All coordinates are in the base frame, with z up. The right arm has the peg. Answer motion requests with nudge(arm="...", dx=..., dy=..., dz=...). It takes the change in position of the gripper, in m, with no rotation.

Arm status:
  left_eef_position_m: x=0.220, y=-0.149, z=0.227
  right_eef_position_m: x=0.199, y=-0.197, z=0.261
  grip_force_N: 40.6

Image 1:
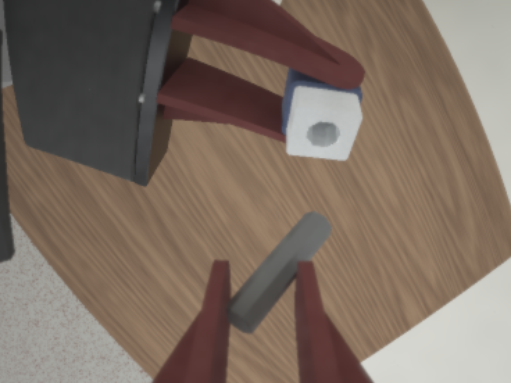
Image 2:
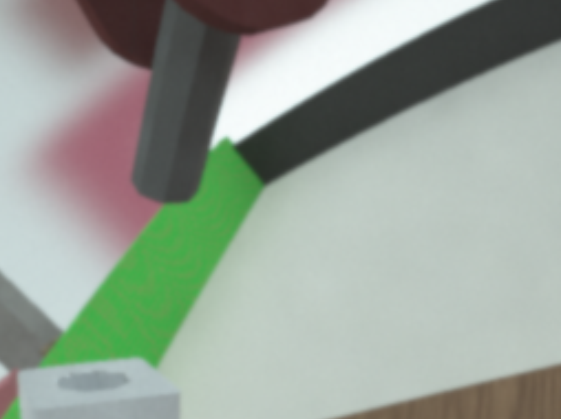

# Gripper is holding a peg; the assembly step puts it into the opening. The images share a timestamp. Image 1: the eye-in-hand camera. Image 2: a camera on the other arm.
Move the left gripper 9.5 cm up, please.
nudge(arm="left", dx=0.000, dy=0.000, dz=0.095)
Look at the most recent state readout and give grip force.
40.6 N
